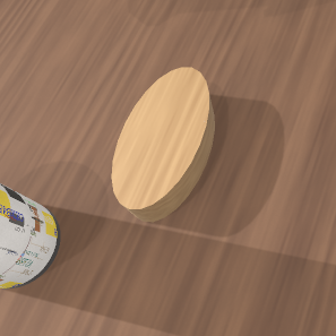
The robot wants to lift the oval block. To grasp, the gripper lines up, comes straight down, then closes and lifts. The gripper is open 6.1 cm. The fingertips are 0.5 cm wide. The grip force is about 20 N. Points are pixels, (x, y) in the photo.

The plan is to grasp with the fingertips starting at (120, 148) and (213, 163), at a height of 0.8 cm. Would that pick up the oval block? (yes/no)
yes
